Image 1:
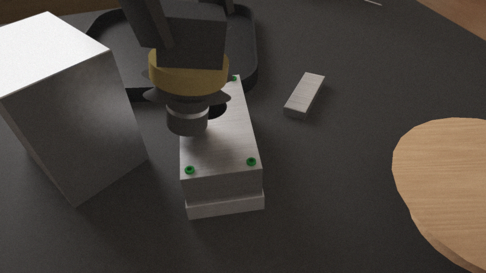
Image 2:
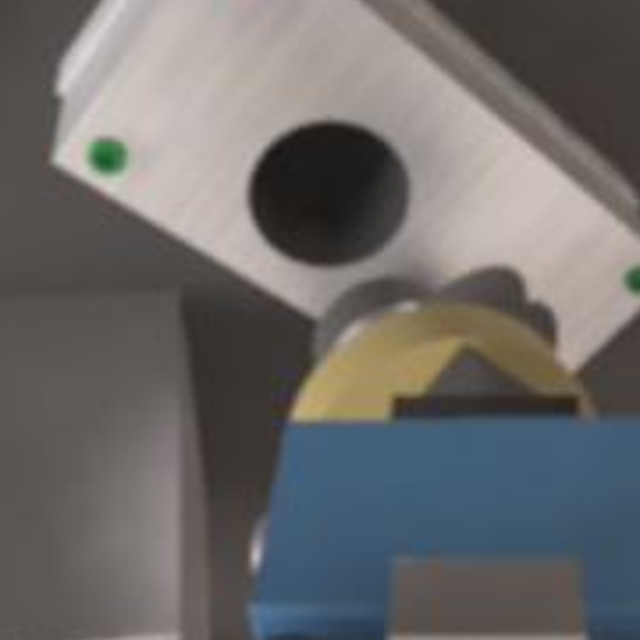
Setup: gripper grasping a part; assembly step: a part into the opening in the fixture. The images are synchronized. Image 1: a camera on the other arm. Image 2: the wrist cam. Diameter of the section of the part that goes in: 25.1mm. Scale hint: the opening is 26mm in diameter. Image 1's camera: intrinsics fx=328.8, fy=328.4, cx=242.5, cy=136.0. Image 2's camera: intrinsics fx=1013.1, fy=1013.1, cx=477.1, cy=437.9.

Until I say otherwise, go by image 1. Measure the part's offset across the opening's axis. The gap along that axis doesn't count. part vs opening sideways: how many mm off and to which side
15.2 mm, left
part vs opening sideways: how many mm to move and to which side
15.2 mm, right
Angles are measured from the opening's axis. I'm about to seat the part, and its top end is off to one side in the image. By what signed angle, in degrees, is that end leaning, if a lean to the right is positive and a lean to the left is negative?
10.7°
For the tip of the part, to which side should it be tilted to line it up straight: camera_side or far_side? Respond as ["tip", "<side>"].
["tip", "far_side"]
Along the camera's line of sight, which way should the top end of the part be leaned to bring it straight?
Toward the camera
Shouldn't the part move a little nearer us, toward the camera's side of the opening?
No
